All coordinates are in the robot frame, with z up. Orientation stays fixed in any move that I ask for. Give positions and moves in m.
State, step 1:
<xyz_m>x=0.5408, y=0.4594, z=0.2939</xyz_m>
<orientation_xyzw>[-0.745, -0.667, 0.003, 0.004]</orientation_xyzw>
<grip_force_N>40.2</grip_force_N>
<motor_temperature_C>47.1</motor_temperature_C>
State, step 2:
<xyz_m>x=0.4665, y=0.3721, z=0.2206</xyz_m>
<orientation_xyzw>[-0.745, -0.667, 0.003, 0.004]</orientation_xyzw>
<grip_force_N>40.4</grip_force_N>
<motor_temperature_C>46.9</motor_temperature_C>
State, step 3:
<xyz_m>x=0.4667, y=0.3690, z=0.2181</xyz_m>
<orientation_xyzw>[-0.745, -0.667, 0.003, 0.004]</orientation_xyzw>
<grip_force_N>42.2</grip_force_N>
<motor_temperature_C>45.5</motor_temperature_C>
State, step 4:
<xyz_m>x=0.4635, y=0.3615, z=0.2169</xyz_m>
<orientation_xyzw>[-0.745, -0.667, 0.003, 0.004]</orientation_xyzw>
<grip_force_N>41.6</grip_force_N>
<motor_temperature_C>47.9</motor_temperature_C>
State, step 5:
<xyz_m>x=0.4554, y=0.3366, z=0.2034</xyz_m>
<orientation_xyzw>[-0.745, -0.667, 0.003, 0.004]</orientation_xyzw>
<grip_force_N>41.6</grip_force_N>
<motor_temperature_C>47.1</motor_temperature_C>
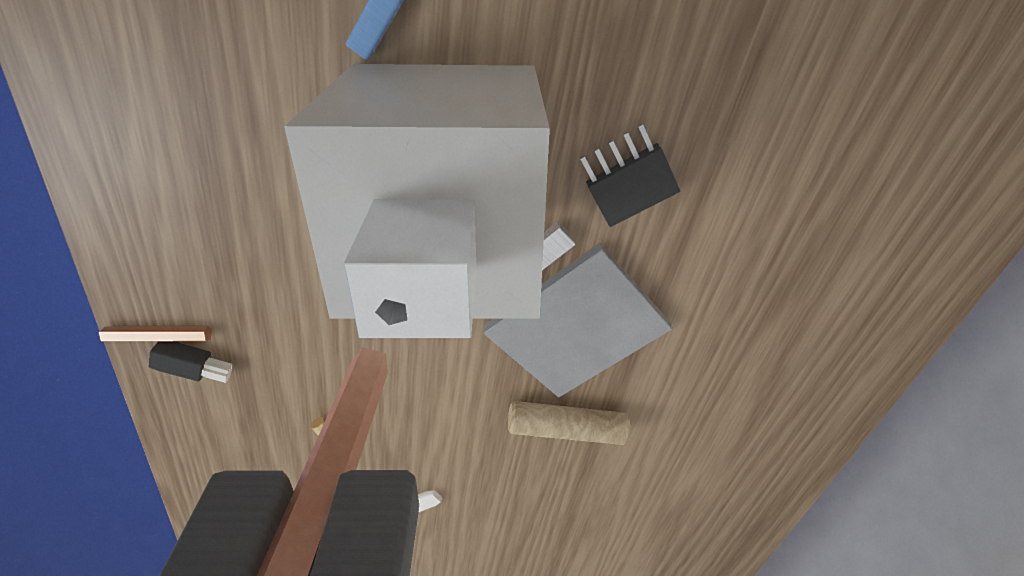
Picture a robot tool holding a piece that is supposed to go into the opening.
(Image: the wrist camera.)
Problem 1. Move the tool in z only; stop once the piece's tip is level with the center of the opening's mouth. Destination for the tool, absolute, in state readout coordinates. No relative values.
x=0.4554, y=0.3366, z=0.1762
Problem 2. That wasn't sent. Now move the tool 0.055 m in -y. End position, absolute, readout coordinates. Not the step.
x=0.4554, y=0.2816, z=0.2034
